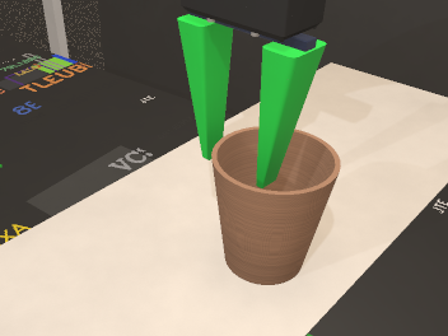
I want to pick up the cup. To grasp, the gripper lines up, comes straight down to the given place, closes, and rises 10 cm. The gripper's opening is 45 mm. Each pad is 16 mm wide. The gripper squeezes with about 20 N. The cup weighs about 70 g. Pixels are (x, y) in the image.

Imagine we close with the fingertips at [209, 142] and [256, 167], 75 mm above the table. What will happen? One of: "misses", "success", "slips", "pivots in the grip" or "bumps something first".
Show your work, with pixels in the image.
Way in: clear.
The fingers overlap it by 15 mm from their tips.
Width at the pads: 5 mm
Once gripped, the pads press on it head-on.
Weight: about 70 g
Center of mass: [268, 213], 38 mm horizontally from the middle of where it's gripped
The pads can hold that.
Answer: success
